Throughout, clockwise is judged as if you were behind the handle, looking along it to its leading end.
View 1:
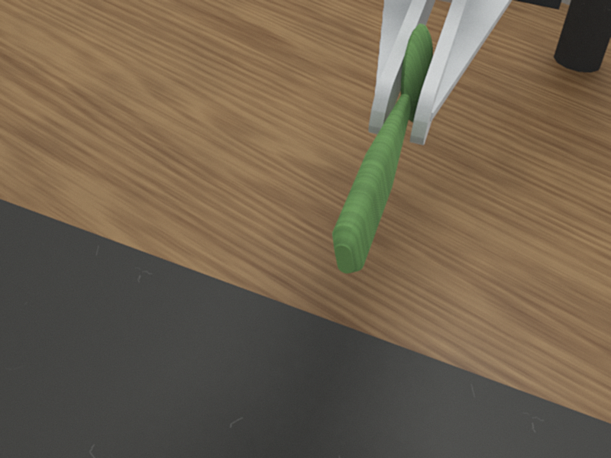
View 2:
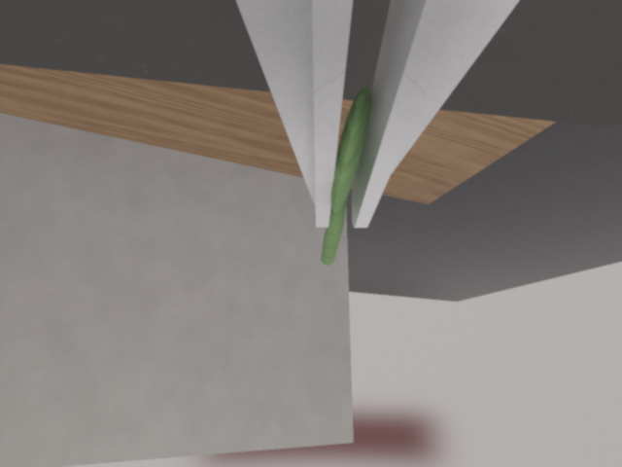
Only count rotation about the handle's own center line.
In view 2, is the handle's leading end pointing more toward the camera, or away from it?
Away
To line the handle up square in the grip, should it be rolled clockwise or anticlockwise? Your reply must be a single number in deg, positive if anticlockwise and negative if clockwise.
16
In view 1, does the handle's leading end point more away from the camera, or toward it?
Toward
